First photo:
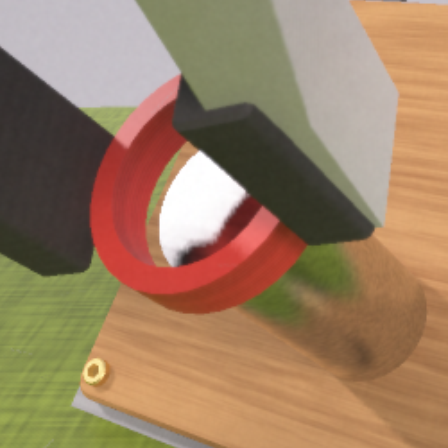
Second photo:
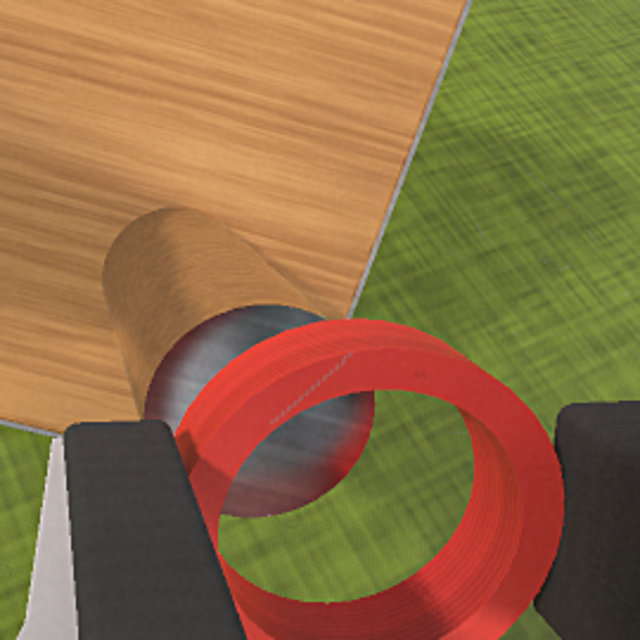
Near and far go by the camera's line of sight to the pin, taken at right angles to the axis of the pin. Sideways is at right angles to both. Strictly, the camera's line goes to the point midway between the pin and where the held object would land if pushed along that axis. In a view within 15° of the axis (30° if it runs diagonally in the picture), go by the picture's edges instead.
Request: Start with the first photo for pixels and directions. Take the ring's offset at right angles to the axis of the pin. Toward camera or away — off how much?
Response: 6 mm toward the camera.
